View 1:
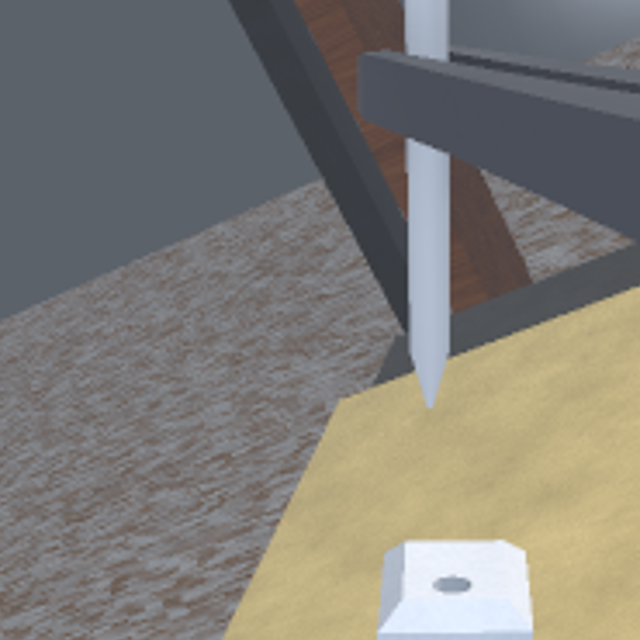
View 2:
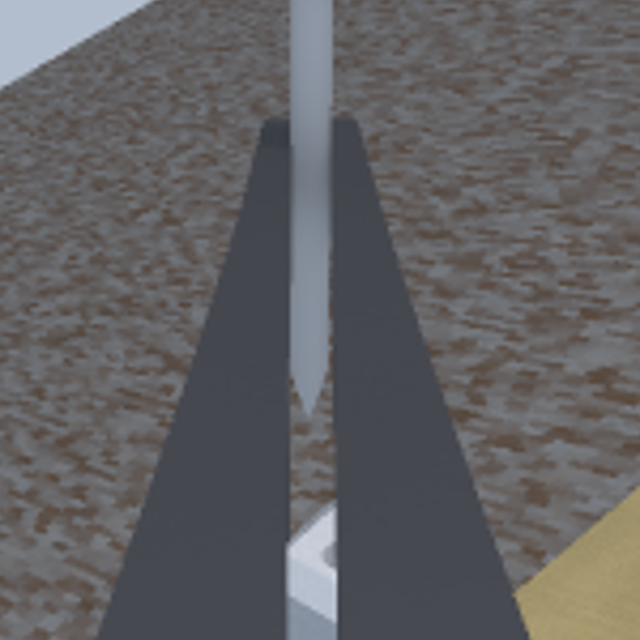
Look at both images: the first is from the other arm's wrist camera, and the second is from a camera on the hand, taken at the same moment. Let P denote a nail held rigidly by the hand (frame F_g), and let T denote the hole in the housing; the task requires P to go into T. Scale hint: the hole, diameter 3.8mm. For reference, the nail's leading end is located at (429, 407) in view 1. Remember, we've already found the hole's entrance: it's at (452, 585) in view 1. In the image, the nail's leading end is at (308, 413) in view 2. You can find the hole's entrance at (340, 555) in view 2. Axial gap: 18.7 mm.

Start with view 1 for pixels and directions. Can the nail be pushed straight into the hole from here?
Not yet. Move the nail 1.9 mm right and 2.7 mm farther from the camera. Then slide it straight in.
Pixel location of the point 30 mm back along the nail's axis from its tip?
(427, 50)
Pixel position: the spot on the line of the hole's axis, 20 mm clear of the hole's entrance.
(450, 384)
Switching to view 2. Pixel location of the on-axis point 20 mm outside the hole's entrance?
(341, 396)
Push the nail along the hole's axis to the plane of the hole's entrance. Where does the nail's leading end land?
(309, 562)
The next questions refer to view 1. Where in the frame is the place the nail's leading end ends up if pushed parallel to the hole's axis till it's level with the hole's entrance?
(432, 597)
